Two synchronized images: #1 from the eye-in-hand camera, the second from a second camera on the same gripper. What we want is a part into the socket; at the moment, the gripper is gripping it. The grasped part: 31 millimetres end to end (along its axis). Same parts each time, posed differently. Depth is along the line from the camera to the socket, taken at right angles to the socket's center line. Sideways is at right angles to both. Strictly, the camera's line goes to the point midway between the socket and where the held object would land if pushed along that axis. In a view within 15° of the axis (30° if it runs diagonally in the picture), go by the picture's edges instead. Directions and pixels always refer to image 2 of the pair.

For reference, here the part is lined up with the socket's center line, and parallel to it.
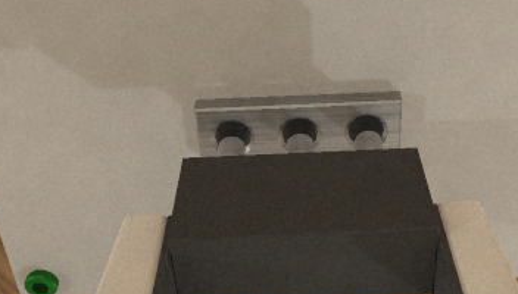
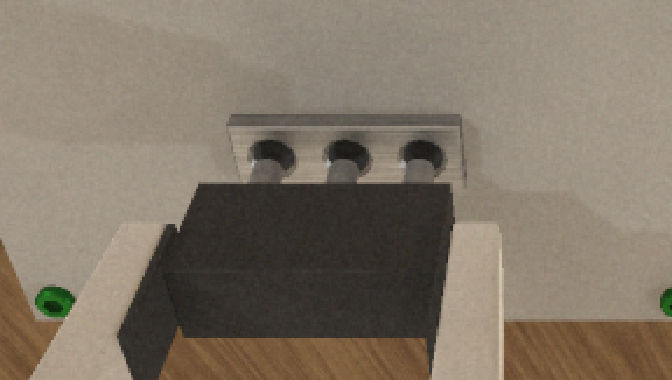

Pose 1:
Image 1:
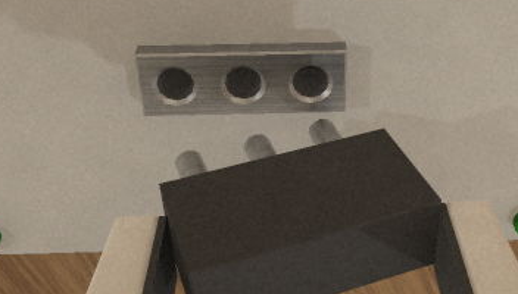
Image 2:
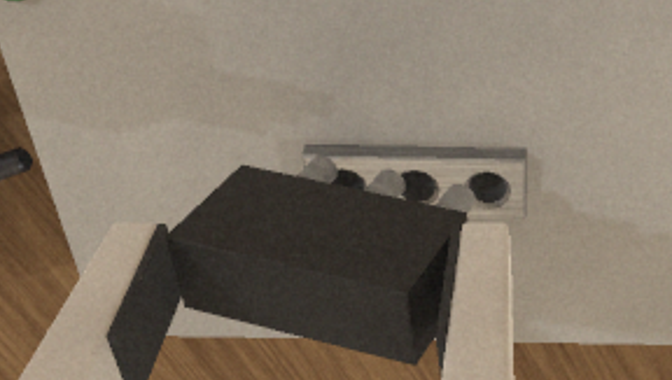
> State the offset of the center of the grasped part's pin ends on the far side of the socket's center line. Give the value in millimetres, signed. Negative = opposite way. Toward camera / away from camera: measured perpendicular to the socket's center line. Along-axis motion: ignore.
-7

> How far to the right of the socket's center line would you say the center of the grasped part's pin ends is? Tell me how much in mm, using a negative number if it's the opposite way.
-4

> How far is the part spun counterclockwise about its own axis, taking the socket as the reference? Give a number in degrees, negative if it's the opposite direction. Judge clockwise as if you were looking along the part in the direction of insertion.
1

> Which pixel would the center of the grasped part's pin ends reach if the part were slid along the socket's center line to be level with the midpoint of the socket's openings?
(398, 152)

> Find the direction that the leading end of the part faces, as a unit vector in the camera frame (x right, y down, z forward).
[0.32, -0.56, 0.76]

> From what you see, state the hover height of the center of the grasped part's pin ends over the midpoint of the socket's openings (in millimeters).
8 mm

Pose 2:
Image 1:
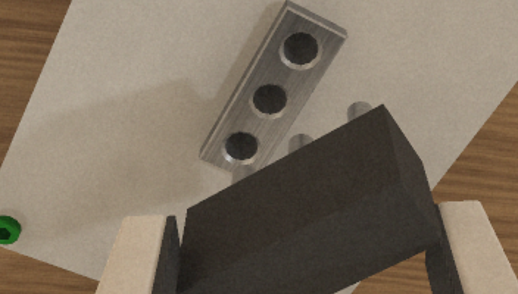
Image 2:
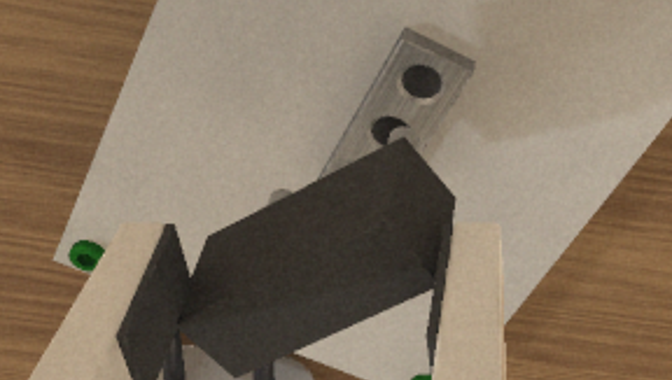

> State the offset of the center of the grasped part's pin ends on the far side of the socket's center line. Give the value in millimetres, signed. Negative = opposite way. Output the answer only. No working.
0

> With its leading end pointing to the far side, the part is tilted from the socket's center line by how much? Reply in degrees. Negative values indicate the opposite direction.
2

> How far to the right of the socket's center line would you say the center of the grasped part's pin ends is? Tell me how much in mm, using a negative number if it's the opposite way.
-6

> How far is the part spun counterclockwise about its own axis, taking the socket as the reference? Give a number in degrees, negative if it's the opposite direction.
-28

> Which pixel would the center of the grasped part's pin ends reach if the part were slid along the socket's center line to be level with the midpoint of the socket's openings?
(356, 124)

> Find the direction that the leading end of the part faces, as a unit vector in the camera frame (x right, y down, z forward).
[0.00, -0.63, 0.77]

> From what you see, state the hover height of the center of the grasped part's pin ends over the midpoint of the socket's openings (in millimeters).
12 mm

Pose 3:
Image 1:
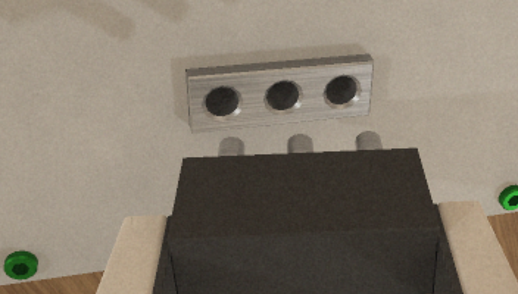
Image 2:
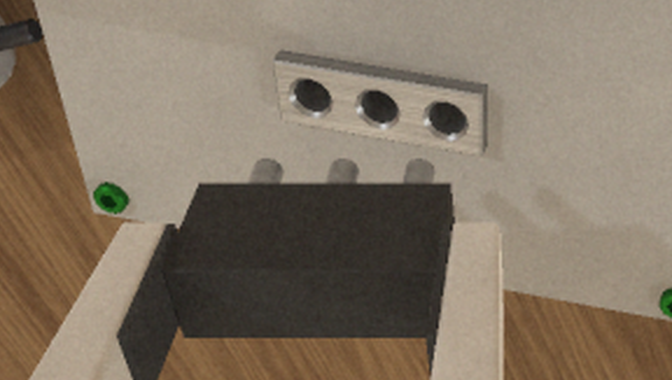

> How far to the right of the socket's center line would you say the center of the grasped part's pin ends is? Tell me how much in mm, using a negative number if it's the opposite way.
1

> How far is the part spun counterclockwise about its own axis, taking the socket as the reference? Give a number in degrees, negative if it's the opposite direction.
3

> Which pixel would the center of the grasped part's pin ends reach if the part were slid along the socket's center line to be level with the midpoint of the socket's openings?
(381, 111)

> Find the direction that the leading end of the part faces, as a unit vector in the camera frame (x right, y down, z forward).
[0.00, -0.63, 0.77]

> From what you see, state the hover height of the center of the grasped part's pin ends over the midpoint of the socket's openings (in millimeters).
17 mm

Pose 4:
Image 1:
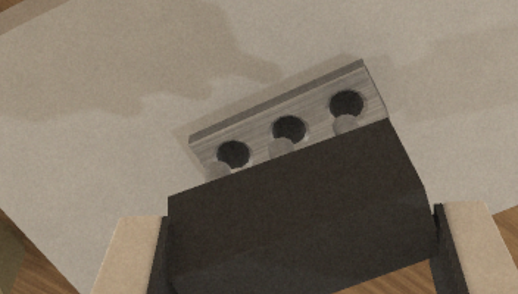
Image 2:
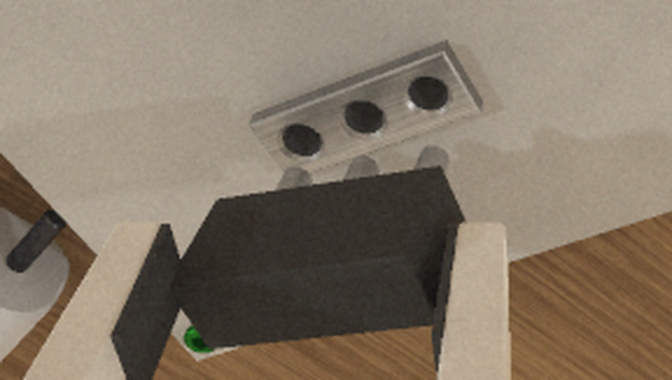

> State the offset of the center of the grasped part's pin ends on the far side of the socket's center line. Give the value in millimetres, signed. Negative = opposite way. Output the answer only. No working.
2

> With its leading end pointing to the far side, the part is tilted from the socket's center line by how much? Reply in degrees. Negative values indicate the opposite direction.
-3

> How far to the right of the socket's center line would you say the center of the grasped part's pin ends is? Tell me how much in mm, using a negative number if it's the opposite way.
3

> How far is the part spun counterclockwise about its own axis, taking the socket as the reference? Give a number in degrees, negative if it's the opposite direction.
-8

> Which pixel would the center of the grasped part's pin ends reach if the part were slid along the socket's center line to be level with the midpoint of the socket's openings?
(375, 134)

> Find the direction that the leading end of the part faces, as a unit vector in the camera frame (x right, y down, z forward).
[0.13, -0.65, 0.75]

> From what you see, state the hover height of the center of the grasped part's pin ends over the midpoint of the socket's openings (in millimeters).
9 mm
